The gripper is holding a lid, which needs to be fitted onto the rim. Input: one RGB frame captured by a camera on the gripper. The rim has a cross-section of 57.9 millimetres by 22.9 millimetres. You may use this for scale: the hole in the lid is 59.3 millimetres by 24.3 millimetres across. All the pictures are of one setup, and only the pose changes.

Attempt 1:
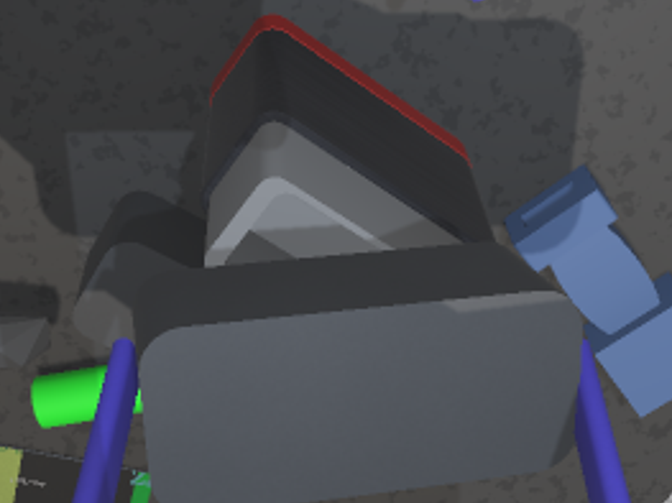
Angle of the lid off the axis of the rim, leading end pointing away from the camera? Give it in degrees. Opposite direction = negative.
12
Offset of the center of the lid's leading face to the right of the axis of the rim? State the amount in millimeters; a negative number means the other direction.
-6.2
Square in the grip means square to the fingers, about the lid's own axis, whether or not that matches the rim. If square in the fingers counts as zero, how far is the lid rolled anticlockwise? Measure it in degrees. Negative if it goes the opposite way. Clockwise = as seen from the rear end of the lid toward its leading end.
2
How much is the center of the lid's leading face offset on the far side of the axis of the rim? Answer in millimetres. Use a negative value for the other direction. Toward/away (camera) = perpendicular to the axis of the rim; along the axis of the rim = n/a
-5.5

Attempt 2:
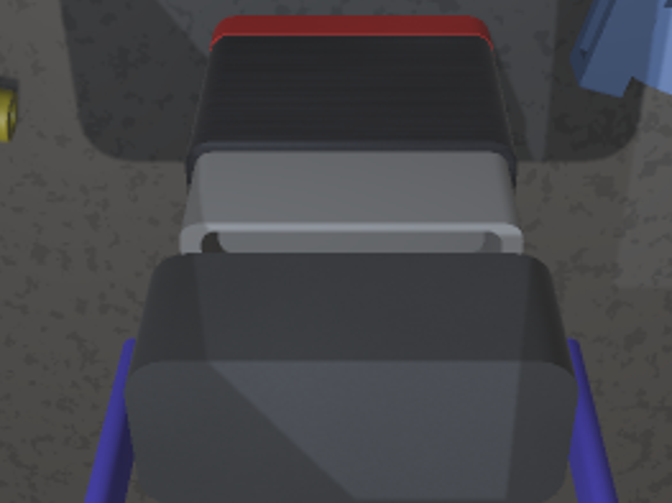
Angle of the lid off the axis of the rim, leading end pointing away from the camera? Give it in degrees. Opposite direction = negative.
0
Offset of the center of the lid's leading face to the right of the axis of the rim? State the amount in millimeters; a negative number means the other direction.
0.0
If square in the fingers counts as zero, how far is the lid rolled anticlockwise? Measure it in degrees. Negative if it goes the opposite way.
0
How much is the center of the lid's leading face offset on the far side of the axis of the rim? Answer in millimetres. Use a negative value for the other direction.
0.0

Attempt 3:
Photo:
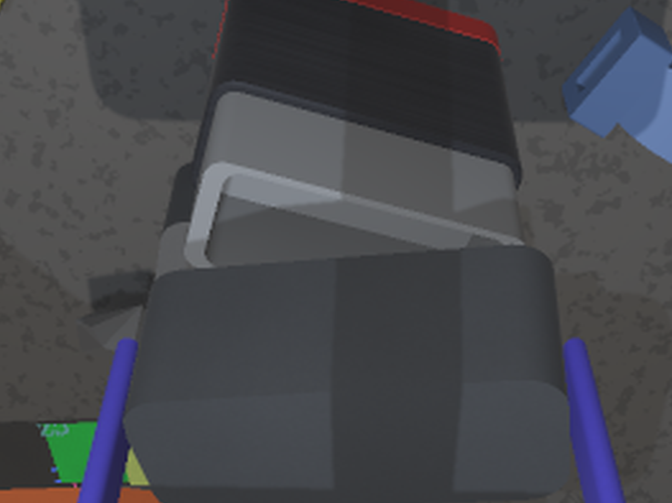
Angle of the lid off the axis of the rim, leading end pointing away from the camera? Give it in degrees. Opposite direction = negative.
-8
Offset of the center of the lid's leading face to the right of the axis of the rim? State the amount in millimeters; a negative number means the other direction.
0.1
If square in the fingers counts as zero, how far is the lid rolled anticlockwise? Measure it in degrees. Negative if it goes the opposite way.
8
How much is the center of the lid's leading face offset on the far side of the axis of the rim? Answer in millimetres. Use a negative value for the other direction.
-0.6

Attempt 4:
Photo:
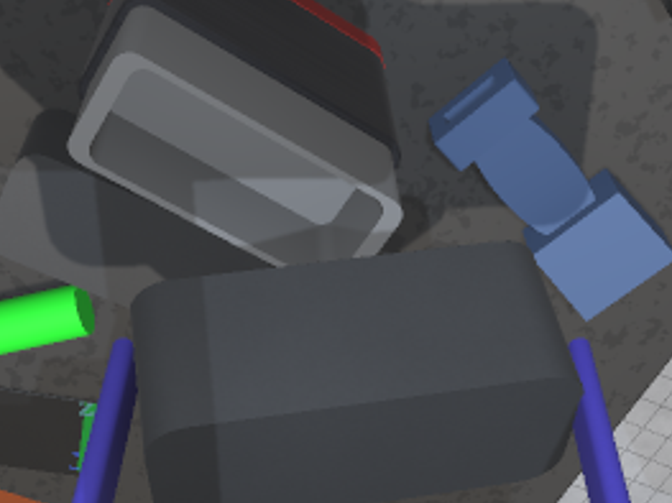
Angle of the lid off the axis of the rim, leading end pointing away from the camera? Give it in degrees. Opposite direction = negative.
-19
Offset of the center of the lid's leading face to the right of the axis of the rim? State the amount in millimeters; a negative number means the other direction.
16.1
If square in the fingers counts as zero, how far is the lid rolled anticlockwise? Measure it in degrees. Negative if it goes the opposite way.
-2
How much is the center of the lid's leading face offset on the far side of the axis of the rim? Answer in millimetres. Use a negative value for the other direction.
10.1

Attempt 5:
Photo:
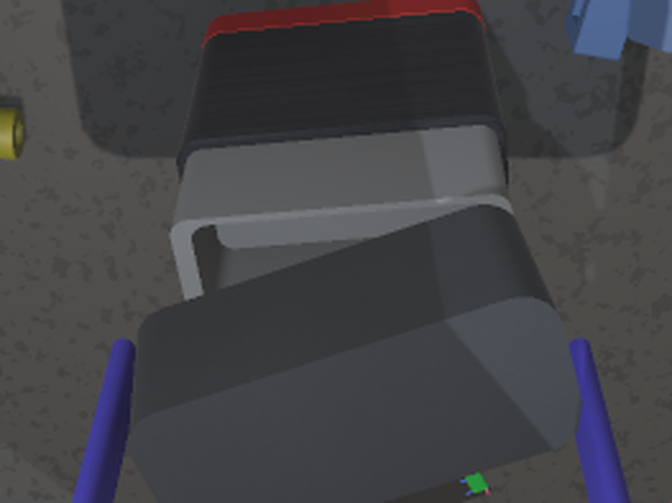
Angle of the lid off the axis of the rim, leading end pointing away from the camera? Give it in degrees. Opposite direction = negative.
3
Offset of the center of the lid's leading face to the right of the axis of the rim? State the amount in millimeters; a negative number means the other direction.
-0.3
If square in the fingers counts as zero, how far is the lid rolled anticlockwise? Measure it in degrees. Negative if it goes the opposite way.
18
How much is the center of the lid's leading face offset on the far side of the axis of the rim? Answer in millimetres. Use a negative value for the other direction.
2.6

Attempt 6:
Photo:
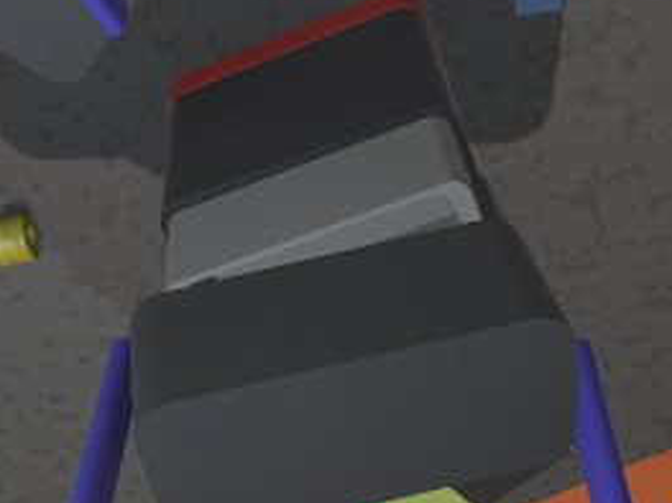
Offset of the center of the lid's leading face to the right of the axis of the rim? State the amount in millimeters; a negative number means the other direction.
0.0
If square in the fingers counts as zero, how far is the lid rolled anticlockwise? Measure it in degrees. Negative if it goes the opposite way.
9
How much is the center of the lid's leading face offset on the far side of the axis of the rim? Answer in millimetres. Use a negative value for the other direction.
-5.0

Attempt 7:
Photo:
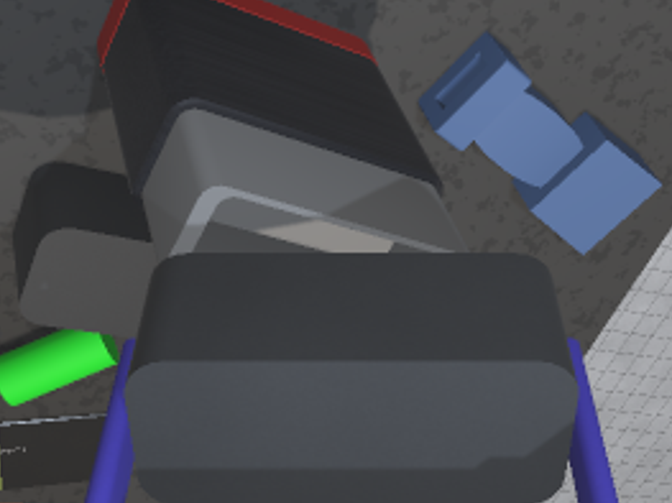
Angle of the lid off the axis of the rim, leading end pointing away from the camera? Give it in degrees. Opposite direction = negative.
10
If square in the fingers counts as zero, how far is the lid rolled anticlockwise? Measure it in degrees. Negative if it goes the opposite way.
0
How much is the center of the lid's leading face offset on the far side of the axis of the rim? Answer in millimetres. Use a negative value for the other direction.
-8.0

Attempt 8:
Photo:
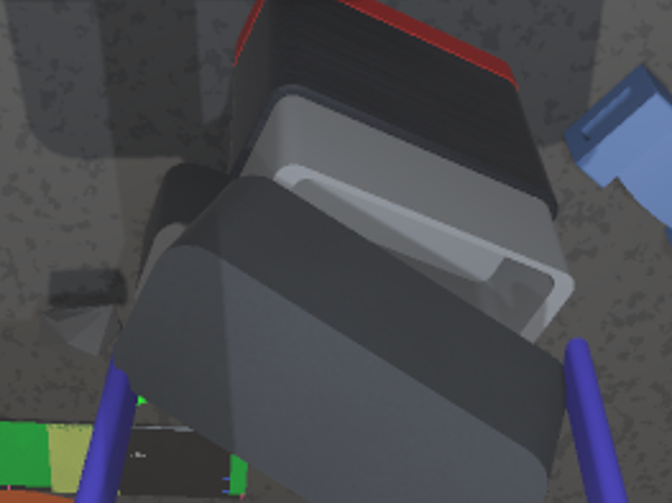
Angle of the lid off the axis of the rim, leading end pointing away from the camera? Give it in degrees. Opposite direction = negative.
11
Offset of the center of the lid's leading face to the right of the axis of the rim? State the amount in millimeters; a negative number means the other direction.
-7.4
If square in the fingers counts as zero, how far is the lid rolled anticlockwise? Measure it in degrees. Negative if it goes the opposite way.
-28
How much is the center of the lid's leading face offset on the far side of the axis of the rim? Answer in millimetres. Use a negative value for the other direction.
0.1
